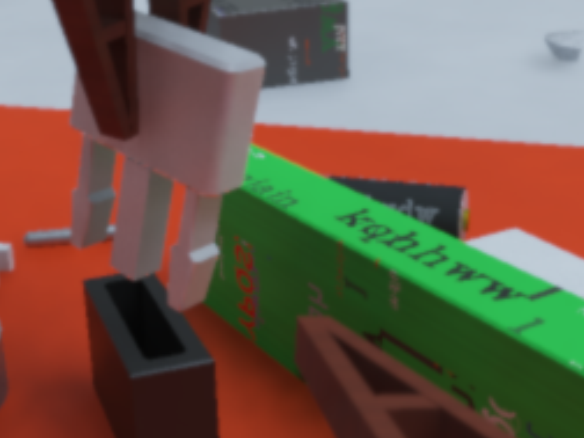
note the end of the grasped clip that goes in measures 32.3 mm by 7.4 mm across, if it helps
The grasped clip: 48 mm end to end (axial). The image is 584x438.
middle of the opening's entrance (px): x=142, y=315
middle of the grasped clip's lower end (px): x=134, y=269
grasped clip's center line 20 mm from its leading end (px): x=148, y=175
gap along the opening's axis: 13.3 mm
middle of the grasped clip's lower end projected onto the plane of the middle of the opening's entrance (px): x=140, y=331
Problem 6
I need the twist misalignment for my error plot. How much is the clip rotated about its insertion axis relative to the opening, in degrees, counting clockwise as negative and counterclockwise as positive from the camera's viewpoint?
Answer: 31°
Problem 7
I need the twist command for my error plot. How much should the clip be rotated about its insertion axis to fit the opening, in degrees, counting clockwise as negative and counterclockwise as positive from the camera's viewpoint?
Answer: -31°
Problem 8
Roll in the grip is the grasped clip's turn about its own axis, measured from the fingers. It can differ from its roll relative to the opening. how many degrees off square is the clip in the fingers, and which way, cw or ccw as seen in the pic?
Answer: 5° cw
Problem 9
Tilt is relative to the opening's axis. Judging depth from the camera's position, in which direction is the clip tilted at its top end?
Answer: Toward the camera's position
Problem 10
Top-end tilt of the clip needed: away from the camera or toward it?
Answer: The top end needs tilting 5° away from the camera.
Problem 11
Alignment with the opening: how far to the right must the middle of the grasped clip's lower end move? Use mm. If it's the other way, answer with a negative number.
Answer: 0.7
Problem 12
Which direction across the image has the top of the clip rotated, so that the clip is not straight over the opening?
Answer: Right
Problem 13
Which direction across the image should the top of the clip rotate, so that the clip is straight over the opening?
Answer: Left
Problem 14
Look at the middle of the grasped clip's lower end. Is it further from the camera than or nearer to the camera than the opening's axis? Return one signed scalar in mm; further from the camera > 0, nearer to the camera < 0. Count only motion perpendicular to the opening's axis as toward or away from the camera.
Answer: -6.3
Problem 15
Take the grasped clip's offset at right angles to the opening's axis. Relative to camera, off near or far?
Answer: Near
